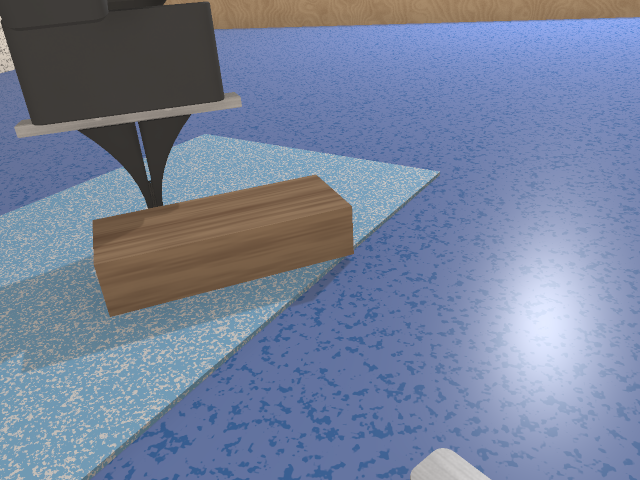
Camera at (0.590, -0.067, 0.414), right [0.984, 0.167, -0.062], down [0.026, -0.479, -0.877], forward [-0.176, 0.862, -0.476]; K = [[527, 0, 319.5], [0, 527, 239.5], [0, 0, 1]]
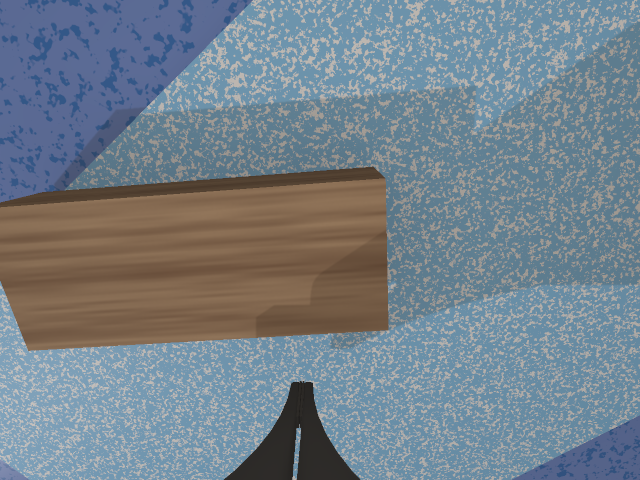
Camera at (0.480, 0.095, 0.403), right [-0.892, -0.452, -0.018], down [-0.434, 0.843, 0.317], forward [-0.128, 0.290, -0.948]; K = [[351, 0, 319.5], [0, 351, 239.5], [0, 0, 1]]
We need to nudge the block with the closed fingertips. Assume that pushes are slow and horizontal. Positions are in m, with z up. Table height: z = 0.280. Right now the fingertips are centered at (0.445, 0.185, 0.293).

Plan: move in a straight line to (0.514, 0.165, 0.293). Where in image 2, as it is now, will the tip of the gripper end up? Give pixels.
(145, 266)

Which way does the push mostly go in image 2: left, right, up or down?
left

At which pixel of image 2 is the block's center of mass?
(204, 256)

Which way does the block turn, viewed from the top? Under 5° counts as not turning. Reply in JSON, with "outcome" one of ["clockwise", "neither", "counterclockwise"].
{"outcome": "clockwise"}

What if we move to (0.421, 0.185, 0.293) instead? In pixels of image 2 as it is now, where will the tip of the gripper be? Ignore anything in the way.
(355, 409)
